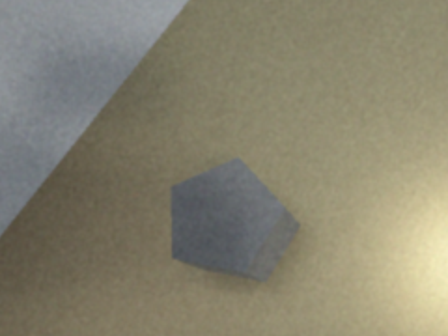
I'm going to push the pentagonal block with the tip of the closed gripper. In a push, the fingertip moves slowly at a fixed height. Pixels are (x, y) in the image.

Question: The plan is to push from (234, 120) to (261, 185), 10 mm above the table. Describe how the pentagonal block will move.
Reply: It slides, and turns clockwise by about 25° (seen from above).
